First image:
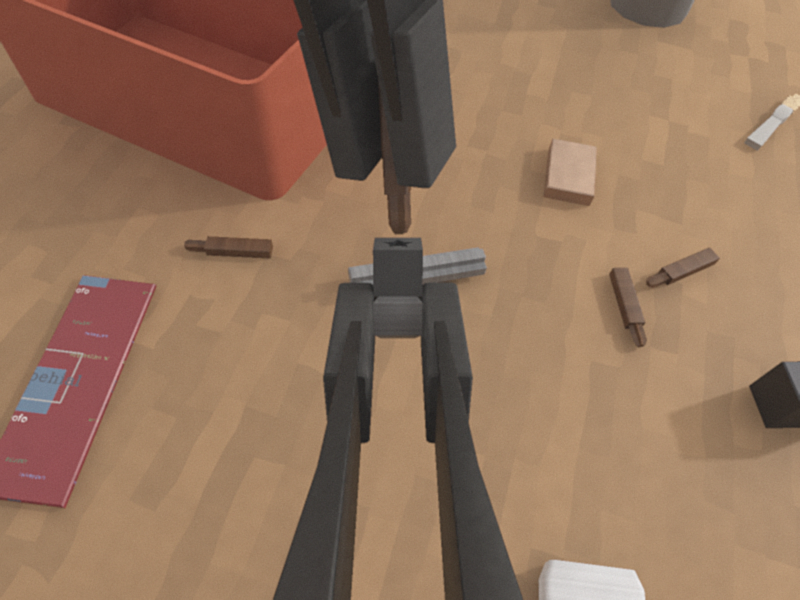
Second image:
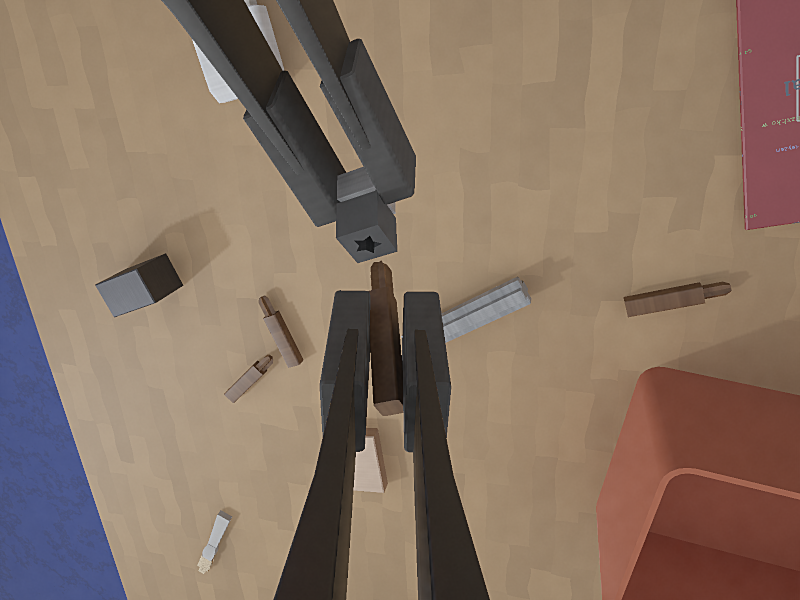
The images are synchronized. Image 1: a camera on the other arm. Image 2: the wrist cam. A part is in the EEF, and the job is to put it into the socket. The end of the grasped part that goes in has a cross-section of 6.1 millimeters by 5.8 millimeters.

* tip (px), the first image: (399, 233)
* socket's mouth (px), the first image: (397, 243)
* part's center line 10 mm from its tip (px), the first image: (398, 195)
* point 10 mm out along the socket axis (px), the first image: (397, 203)
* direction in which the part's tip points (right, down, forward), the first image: [0.05, 0.94, 0.35]
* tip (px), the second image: (379, 264)
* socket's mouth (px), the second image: (367, 245)
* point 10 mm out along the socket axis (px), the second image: (367, 275)
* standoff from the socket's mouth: 0 mm
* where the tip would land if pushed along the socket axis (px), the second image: (379, 262)
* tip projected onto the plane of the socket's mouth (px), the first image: (399, 235)
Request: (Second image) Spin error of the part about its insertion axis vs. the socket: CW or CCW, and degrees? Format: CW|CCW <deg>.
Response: CW 7
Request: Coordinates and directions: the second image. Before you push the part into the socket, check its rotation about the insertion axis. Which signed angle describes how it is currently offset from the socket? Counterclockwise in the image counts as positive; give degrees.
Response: -7°
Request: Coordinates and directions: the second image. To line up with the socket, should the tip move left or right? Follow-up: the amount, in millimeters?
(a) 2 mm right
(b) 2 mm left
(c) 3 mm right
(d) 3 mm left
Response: d
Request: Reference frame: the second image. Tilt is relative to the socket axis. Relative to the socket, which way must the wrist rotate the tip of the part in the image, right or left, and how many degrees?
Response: Right, 2 degrees
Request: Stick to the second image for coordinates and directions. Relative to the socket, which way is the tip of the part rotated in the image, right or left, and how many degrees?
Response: Left, 2 degrees
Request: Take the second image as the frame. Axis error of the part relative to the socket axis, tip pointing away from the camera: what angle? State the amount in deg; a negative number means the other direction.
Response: 1
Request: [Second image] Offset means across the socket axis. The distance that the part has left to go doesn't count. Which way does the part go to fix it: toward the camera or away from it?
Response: Toward the camera, 8 mm.
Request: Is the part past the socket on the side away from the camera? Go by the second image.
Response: Yes
